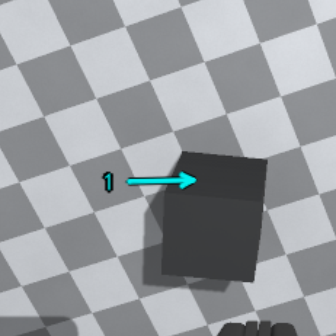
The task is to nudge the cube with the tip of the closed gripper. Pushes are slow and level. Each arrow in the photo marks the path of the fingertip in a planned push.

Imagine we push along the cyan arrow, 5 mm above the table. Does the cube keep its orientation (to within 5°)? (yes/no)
no
